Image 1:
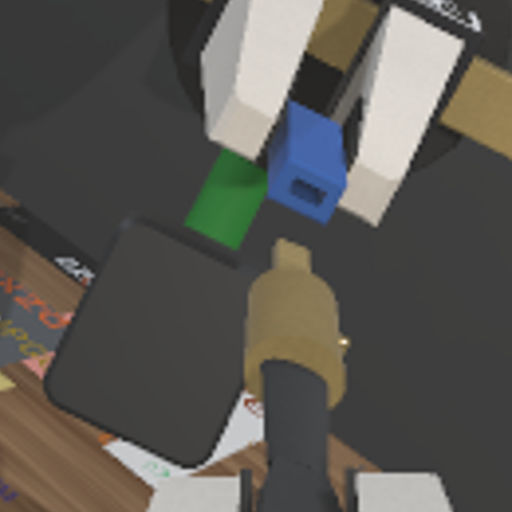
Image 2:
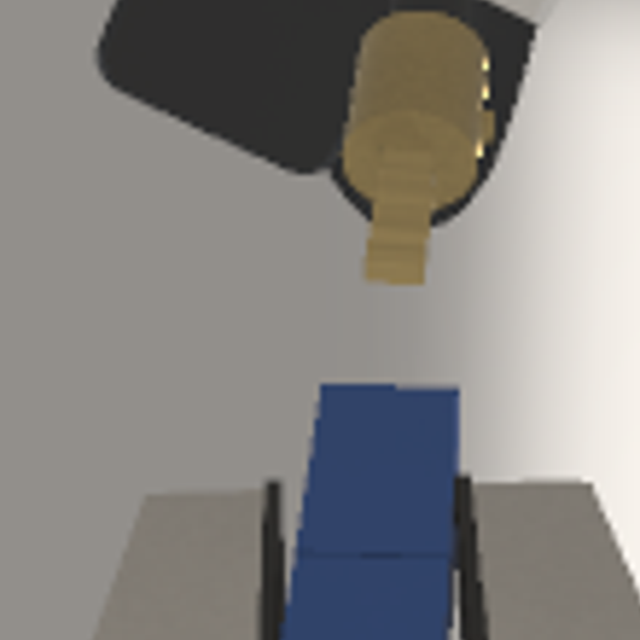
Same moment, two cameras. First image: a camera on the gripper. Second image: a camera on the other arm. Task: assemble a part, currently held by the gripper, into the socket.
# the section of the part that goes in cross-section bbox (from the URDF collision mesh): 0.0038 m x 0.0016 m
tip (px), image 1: x=291, y=249
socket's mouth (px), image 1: x=307, y=192
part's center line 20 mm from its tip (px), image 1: x=293, y=333
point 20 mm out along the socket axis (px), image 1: x=310, y=259
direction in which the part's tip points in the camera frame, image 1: [-0.01, -0.17, 0.98]
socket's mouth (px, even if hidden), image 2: x=391, y=424
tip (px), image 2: x=394, y=273
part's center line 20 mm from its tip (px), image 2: x=415, y=114
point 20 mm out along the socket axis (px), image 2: x=410, y=238
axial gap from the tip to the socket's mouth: 10.1 mm
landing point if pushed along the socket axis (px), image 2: x=383, y=371
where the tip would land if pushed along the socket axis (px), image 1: x=290, y=215

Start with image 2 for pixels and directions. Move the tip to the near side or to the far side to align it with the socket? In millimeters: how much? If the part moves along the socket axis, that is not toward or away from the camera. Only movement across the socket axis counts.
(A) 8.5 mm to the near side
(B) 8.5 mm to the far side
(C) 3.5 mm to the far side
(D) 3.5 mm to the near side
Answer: C

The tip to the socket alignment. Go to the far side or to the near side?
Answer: far side

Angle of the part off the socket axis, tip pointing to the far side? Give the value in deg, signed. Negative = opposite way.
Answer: 1

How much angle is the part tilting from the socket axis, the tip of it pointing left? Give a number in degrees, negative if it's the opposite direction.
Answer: 1

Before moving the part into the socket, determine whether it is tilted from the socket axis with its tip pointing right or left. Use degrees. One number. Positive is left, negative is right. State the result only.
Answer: 1
